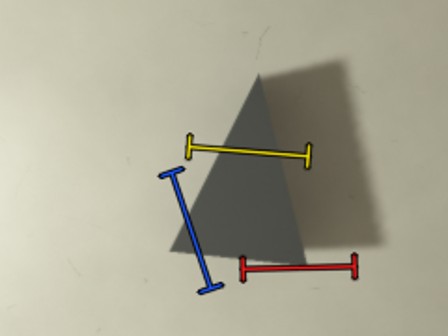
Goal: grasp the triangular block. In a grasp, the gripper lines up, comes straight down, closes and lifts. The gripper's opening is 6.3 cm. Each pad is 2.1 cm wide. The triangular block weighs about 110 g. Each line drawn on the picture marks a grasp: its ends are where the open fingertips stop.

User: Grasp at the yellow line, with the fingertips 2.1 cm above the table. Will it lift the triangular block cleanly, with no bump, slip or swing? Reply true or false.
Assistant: true
